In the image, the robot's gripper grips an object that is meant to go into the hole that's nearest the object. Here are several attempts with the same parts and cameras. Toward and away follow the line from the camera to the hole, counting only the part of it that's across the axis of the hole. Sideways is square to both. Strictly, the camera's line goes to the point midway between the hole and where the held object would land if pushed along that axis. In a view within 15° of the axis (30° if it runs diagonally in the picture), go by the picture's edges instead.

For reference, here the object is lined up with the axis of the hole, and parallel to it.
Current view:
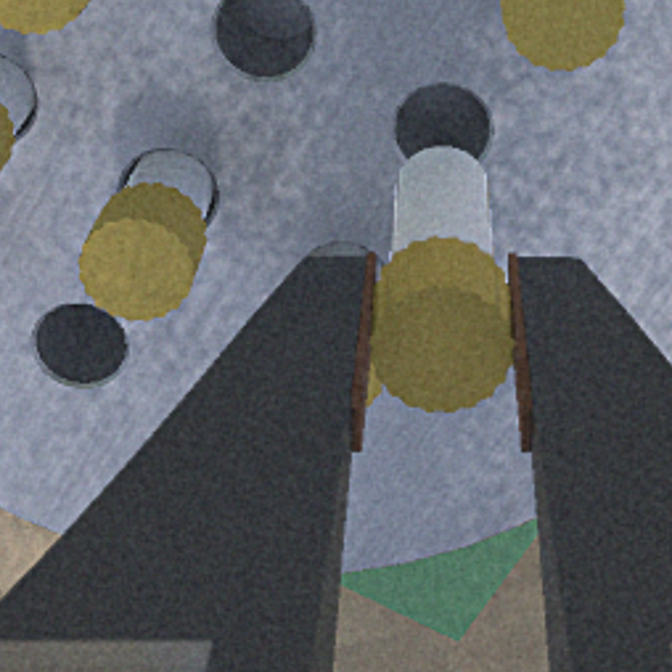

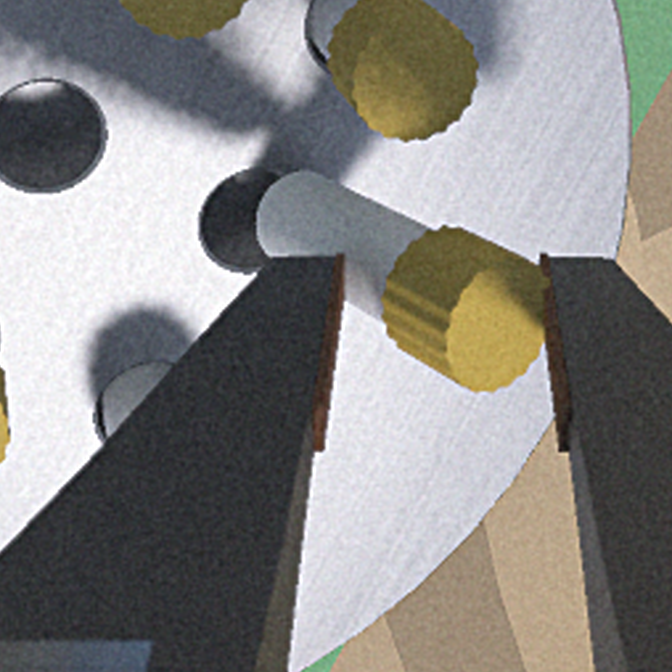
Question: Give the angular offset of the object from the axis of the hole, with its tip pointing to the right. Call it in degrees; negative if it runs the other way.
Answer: -19
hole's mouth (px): (254, 221)

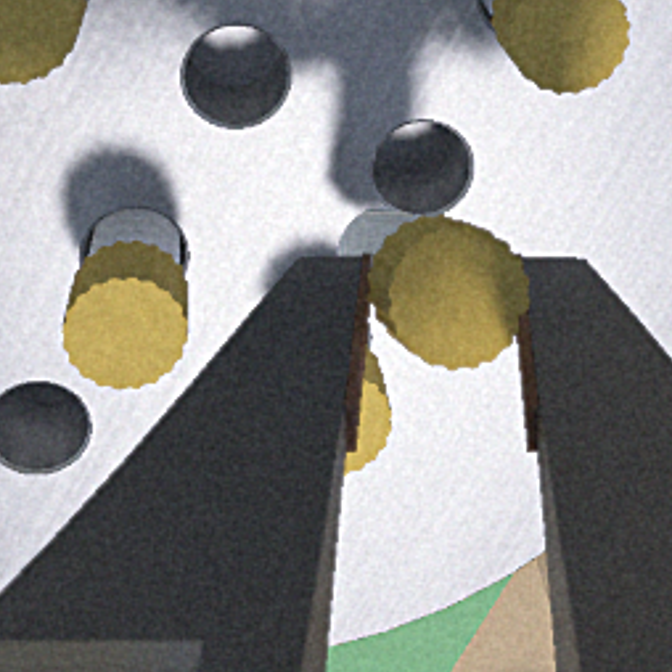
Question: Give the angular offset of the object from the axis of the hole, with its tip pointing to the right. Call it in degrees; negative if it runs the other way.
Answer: -10
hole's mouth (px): (422, 169)

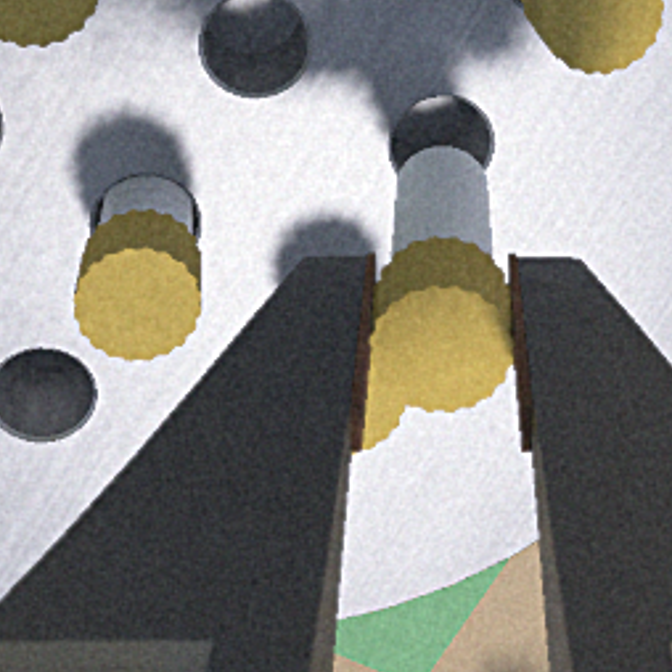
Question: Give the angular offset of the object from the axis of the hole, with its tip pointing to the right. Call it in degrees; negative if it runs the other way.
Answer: 9
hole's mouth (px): (441, 145)

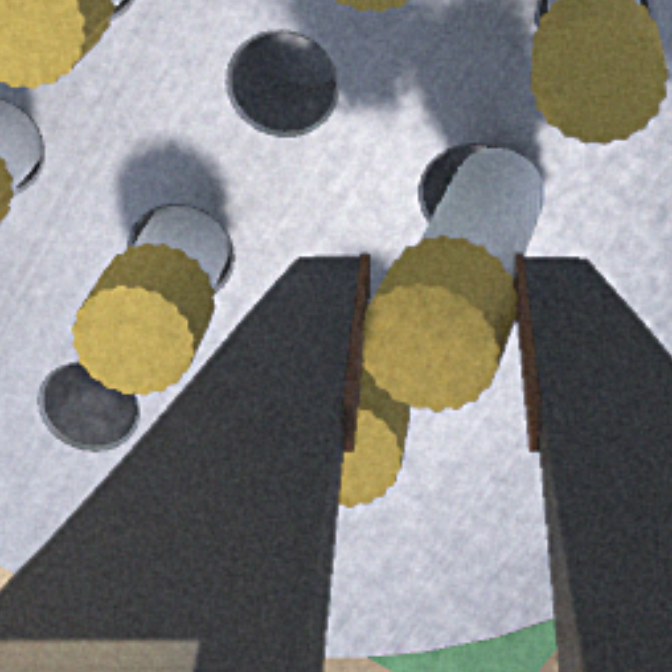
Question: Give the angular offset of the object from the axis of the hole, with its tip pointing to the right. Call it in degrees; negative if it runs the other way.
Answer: 8
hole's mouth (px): (474, 195)

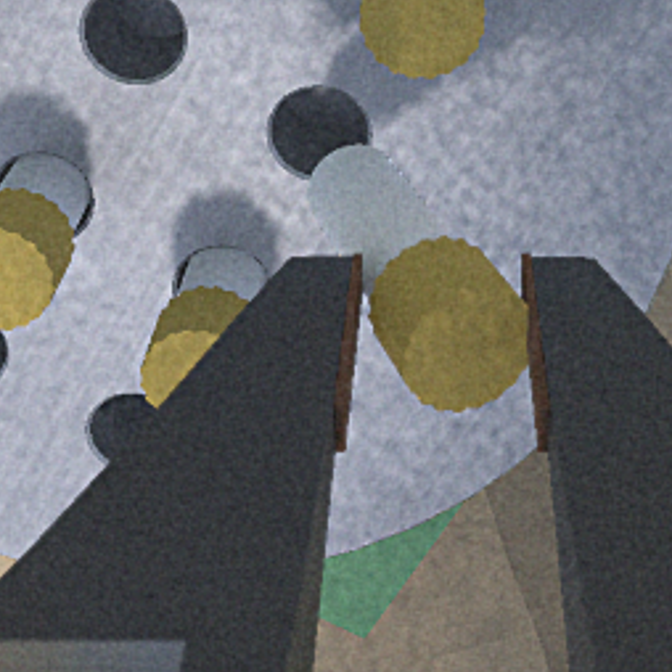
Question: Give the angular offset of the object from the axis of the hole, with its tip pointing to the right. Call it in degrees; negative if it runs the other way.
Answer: -21
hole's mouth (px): (319, 134)
